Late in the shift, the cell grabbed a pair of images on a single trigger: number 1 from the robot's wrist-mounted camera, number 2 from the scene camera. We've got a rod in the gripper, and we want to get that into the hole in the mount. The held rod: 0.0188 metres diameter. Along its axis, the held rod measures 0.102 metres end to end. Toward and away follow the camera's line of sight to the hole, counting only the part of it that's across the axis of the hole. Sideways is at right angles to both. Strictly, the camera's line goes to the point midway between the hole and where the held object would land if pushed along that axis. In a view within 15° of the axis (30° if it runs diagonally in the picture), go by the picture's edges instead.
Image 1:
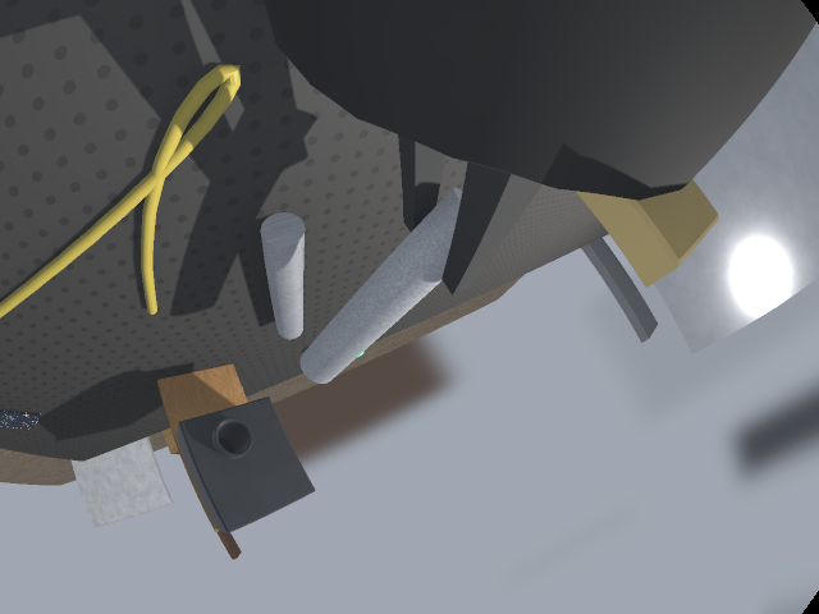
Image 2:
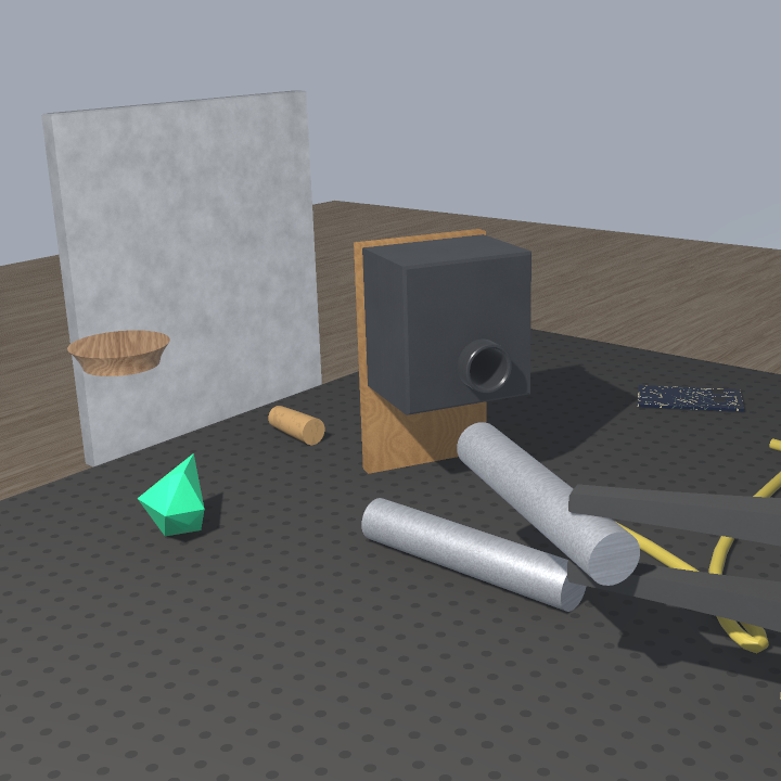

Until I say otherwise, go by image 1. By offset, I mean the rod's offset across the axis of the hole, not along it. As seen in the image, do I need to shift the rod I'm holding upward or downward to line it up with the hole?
downward
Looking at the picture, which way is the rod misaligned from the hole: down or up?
Up
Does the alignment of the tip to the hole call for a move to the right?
No
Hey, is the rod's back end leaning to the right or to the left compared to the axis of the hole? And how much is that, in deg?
1 degree right
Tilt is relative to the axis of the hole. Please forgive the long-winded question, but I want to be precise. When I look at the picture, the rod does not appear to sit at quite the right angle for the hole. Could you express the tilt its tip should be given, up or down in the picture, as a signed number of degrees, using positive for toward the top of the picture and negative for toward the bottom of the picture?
+2°
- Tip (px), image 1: [317, 366]
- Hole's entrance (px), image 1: [234, 436]
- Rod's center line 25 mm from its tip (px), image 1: [343, 340]
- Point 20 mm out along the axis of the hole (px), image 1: [240, 428]
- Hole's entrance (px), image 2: [489, 369]
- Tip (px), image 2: [478, 444]
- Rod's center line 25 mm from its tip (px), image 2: [506, 467]
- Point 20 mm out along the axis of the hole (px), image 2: [510, 381]
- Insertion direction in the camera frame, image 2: [-0.39, -0.28, 0.88]
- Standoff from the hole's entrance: 5.96 cm
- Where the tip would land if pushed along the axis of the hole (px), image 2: [417, 401]
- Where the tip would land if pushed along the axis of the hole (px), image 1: [278, 405]
